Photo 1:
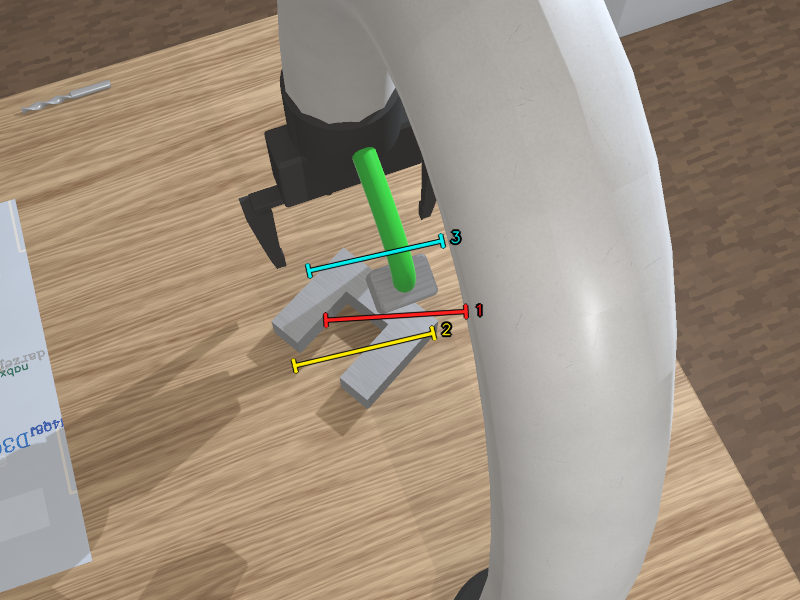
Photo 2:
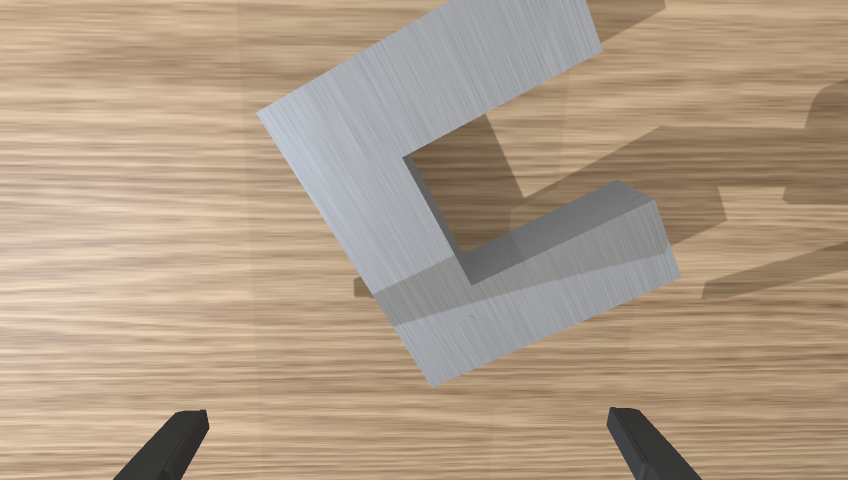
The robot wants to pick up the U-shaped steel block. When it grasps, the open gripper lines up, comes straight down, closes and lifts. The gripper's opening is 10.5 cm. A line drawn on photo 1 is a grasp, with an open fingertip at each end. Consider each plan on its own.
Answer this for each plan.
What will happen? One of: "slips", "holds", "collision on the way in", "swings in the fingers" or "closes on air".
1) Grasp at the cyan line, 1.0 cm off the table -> slips
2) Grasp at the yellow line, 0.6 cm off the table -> collision on the way in
